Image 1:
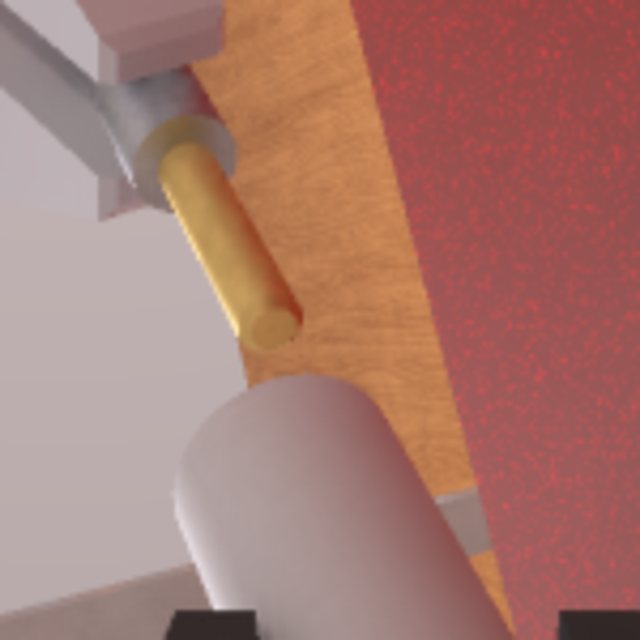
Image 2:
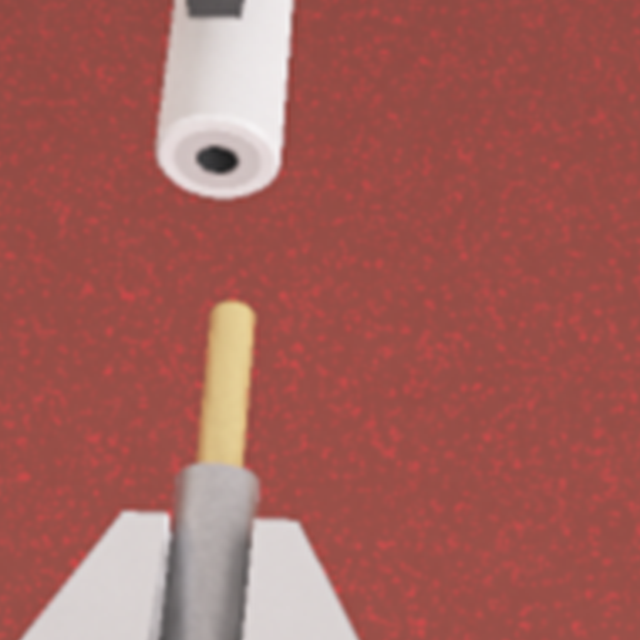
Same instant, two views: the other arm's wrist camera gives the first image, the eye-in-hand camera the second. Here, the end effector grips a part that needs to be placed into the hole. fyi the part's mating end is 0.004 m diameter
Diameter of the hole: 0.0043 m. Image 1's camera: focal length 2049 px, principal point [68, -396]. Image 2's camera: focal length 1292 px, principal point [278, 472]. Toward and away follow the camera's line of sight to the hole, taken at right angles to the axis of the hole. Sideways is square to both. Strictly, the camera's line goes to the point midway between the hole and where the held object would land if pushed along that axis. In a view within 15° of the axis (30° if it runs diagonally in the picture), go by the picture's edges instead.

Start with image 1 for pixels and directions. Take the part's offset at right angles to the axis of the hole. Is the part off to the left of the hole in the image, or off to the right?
It's off to the right.
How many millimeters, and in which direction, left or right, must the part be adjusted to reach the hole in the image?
3.1 mm, left
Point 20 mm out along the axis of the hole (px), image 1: [171, 244]
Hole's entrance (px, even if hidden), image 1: [282, 468]
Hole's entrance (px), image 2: [217, 160]
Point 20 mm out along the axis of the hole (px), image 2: [199, 337]
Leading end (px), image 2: [233, 309]
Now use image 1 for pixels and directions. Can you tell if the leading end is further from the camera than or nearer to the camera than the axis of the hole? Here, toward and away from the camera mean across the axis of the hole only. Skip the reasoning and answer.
Further
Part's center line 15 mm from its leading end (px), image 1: [198, 188]
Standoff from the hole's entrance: 13.9 mm
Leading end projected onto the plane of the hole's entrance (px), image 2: [243, 191]
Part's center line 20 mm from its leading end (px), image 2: [215, 503]
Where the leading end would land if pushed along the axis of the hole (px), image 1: [362, 493]
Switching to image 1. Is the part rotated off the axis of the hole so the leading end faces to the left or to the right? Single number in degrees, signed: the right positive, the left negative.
0
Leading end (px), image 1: [274, 329]
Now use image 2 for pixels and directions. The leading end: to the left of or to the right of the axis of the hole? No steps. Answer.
Right
